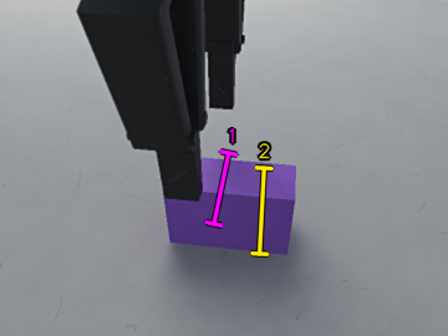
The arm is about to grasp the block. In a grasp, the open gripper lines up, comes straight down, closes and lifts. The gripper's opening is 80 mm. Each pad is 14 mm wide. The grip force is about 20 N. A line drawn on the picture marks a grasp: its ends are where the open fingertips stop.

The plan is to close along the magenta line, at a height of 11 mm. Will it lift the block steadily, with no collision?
No
